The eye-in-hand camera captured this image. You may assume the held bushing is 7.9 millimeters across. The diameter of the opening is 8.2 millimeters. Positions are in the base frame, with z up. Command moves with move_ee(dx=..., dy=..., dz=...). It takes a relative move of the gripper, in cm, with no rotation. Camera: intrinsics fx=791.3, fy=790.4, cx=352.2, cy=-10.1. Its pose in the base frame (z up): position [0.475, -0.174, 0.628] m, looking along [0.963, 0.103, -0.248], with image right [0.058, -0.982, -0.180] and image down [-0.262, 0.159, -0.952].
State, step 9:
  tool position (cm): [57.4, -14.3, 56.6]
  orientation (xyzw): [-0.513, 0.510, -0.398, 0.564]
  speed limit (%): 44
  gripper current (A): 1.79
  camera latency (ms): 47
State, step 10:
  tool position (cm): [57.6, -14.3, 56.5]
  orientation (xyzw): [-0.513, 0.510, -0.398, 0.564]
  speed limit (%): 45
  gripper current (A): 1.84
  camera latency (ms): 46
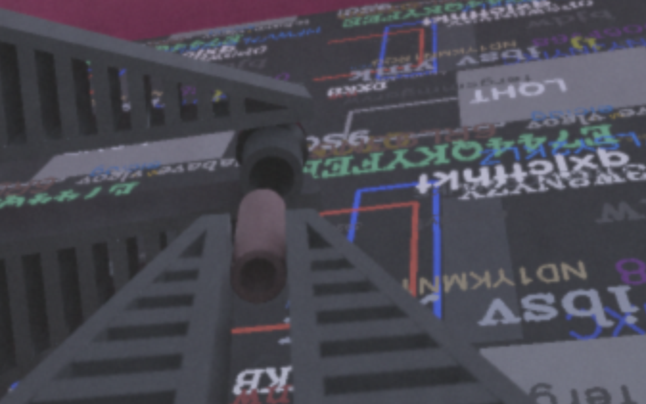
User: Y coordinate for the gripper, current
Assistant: -14.3
